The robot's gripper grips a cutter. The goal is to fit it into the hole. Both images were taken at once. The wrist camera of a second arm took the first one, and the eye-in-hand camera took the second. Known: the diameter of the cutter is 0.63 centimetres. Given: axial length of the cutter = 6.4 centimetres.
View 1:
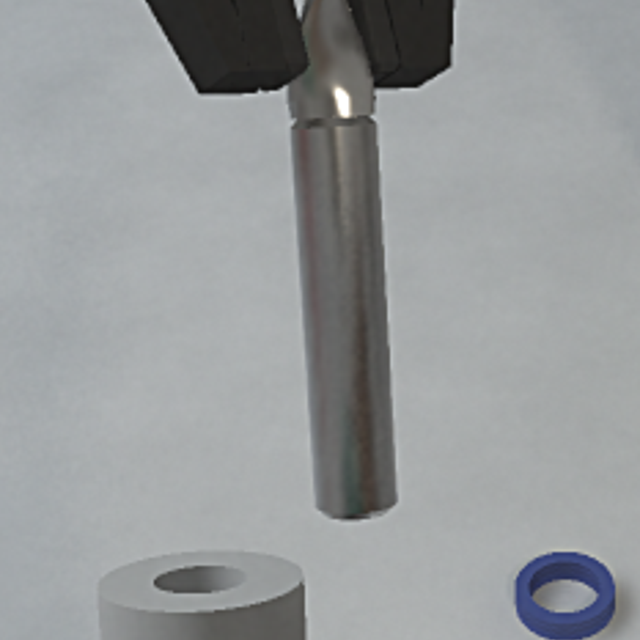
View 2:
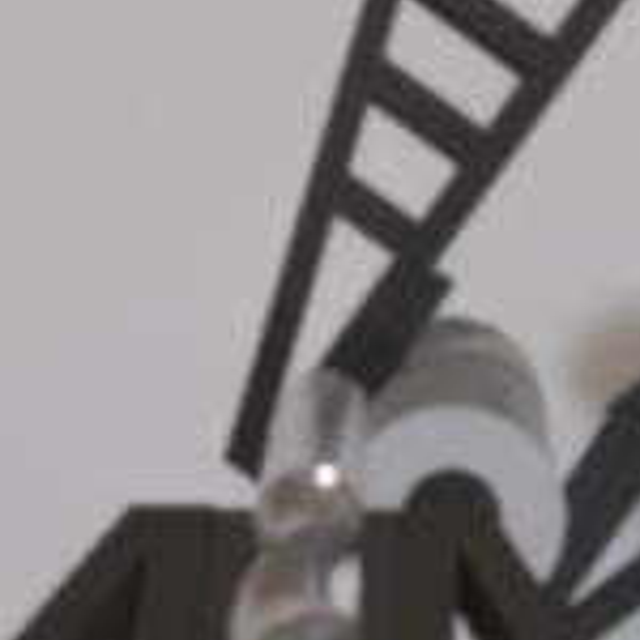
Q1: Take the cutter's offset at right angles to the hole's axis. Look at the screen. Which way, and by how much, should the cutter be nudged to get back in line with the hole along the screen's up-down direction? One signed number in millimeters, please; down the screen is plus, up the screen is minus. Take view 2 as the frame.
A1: +8.6 mm

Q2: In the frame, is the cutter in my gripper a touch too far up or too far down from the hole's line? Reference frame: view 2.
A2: up

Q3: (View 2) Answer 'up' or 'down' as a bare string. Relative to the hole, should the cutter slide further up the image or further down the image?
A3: down

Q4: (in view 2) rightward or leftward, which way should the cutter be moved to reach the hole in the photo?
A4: rightward

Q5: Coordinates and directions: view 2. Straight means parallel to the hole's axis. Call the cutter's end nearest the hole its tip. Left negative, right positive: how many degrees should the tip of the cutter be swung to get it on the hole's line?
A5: 2°

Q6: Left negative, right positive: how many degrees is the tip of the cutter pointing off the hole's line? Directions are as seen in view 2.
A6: -2°

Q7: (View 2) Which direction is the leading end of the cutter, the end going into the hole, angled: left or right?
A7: left
